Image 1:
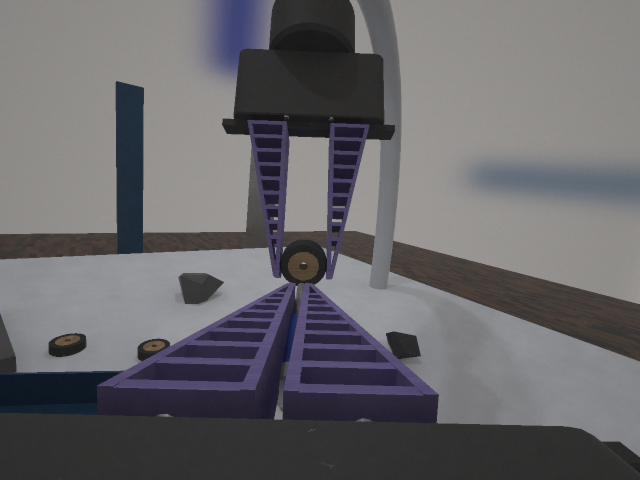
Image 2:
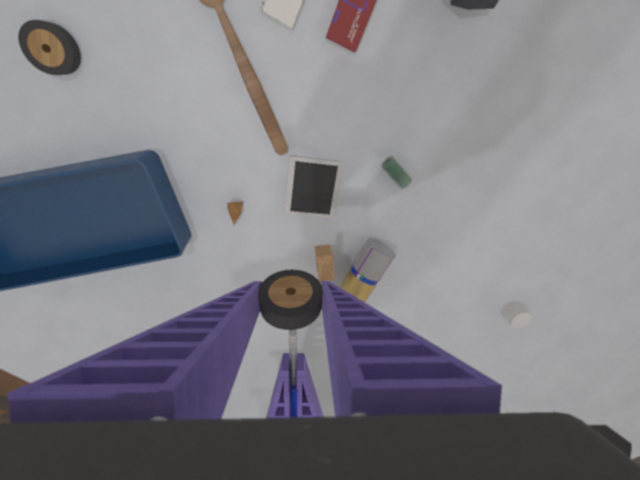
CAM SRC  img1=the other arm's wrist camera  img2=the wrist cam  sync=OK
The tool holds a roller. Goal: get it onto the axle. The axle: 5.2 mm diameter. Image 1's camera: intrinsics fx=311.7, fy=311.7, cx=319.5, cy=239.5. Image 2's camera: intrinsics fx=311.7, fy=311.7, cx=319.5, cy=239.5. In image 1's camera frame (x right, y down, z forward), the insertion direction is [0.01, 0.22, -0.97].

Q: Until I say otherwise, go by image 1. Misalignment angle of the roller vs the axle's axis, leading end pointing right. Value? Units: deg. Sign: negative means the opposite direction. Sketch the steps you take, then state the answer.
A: Leading end at (303, 266)
10 mm back along its center line: (304, 261)
If it were straight, that would be at (304, 262)
The difference has a component of 0.2 px left
At about 1.37 px/mm, that's 0.2 / 1.37 = 0.1 mm
Its rear end leans asin(0.1 / 10) = 1° that way, so its leading end points right
Answer: 1

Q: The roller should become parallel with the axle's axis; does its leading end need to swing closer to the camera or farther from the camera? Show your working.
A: Leading end at (303, 266)
10 mm back along its center line: (304, 261)
If it were straight, that would be at (304, 262)
The difference has a component of 1.2 px closer to the camera
At about 1.31 px/mm, that's 1.2 / 1.31 = 0.9 mm
Its rear end leans asin(0.9 / 10) = 5° that way, so its leading end points farther from the camera
Answer: closer

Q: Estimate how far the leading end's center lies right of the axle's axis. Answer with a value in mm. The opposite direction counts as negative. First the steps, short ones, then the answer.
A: Leading end at (303, 266), axle at (301, 286)
Gap along the axis ≈ 26.2 mm
Pushed straight on, it lands at (301, 279)
Its miss has a component of 1.1 px left
Scale that way ≈ 1.61 px/mm
Offset = 1.1 / 1.61 = 0.7 mm
Answer: -0.7

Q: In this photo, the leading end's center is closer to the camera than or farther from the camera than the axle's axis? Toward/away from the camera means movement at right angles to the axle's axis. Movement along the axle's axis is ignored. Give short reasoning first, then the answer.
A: Image 1: leading end at (303, 266), axle at (301, 286)
Image 2: leading end at (291, 305), axle at (292, 332)
Let g be the gap along the axis, d the offset away from image 1's camera, and s the offset to the right in image 1
s ≈ -0.7 mm
In image 1 it looks 14.2 mm out along the axis: 0.37 g - 0.93 d = 14.2
In image 2 it looks 13.9 mm out along the axis: 0.67 g + 0.74 d + 0.04 s = 13.9
Solving: g = 26.2 mm, d = -4.9 mm
Answer: closer
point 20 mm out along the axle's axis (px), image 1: (303, 276)
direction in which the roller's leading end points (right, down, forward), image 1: [0.01, 0.32, -0.95]
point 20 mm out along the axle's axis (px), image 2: (292, 307)
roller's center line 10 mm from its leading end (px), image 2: (290, 292)
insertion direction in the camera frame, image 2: [-0.03, 0.85, 0.52]
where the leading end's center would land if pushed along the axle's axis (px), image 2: (292, 339)

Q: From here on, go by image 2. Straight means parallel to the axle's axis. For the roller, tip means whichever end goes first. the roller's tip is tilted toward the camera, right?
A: no

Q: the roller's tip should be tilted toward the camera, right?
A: yes

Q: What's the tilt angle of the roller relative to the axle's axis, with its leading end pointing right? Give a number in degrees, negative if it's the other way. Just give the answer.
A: 0

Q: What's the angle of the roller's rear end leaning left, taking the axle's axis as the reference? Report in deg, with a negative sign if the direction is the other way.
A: 0
